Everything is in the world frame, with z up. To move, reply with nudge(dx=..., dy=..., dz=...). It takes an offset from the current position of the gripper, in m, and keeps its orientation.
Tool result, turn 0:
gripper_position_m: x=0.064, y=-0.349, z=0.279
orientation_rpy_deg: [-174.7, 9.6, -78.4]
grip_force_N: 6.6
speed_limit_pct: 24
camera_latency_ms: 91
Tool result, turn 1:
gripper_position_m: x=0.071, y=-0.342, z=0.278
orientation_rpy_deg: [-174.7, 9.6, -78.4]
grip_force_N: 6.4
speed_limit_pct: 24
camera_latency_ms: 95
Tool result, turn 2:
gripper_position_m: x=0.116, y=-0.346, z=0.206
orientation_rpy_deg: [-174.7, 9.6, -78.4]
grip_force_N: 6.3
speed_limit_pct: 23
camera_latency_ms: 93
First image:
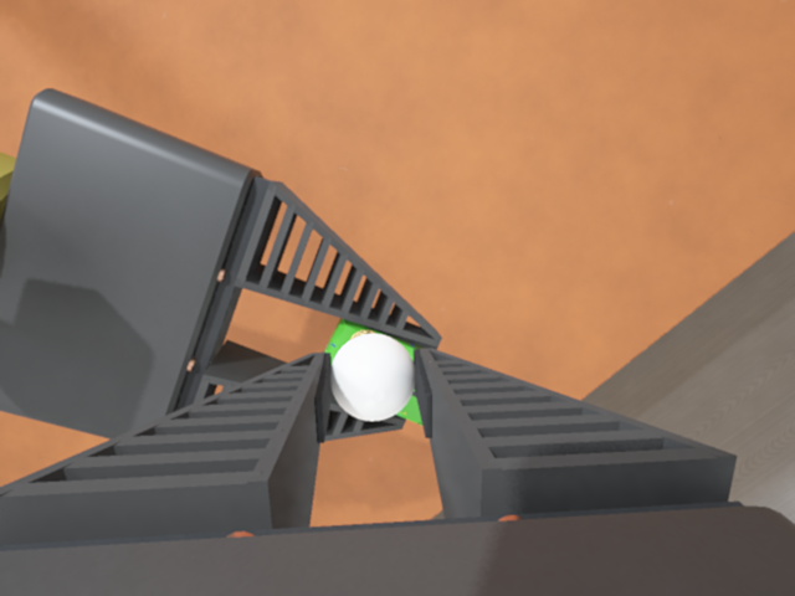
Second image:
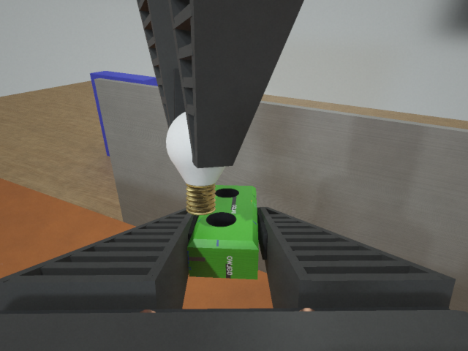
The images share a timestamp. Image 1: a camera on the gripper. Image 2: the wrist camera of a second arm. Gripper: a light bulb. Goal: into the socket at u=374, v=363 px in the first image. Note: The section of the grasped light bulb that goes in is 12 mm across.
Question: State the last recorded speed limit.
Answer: 23%
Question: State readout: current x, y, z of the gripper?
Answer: x=0.116, y=-0.346, z=0.206
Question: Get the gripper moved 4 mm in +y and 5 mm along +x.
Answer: nudge(dx=0.005, dy=0.004, dz=0.000)
